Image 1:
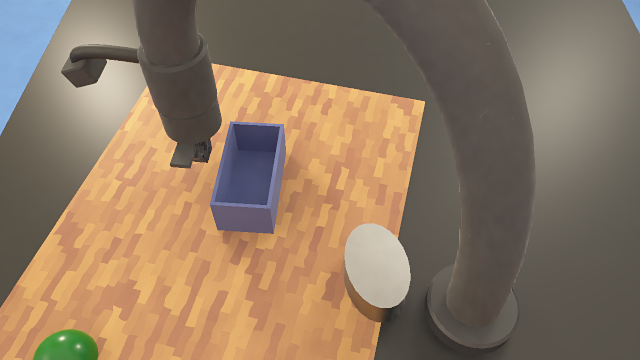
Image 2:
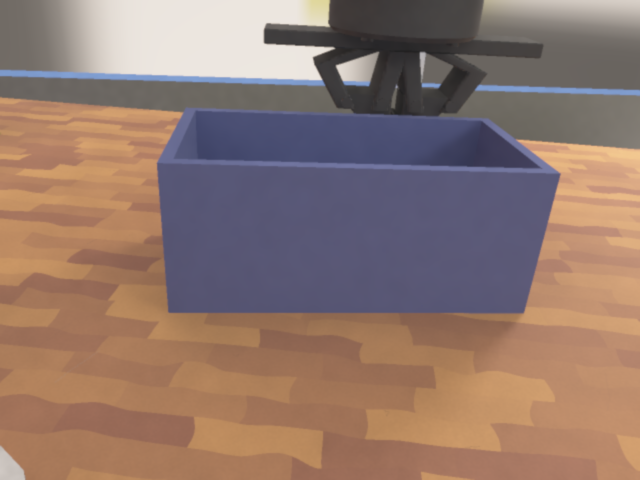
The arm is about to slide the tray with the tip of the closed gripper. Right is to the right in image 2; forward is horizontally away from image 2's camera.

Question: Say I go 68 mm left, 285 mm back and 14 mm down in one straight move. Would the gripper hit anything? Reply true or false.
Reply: true
